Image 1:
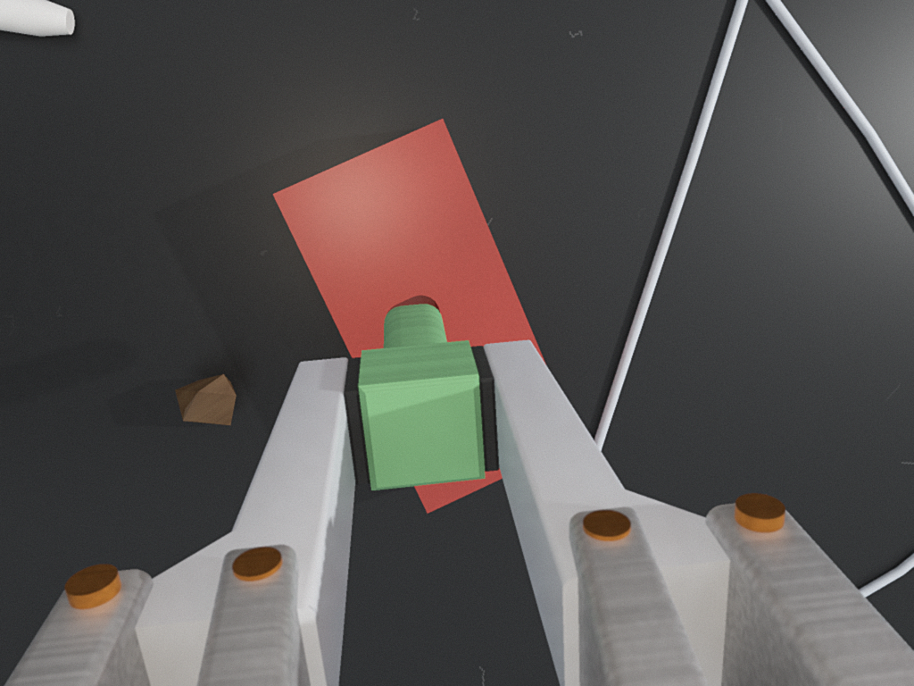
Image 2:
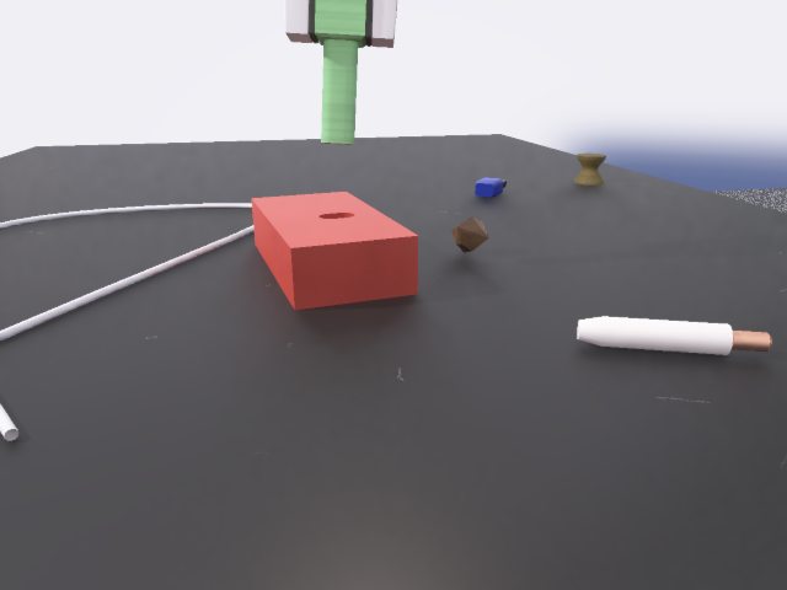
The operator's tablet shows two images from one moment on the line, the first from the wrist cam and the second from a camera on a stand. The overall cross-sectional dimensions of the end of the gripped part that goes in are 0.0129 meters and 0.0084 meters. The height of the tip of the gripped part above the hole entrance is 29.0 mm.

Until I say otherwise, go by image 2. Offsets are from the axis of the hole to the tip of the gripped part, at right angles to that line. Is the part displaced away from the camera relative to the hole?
No
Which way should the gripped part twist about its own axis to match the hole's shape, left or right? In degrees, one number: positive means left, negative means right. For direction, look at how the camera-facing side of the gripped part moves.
-19
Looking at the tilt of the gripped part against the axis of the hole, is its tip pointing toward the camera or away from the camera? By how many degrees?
9° toward
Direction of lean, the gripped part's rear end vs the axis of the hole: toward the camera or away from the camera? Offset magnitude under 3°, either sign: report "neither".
Away
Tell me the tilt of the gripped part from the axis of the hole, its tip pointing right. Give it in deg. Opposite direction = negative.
-4
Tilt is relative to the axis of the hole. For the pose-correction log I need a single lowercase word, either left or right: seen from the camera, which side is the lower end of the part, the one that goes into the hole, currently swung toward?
left
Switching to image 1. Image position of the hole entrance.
(412, 318)
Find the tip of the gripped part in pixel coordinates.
(413, 323)
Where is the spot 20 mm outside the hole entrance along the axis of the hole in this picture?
(419, 331)
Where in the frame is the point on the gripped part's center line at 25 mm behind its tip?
(417, 365)
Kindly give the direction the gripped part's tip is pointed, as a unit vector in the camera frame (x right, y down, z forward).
[-0.09, -0.35, 0.93]
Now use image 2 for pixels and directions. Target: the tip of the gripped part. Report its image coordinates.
(337, 143)
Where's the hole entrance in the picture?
(336, 215)
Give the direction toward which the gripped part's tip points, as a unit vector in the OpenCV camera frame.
[-0.05, 0.98, 0.19]
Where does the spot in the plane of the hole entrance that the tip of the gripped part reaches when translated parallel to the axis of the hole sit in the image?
(340, 217)
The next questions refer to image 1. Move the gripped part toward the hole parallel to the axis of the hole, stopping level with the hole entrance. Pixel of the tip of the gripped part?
(404, 304)
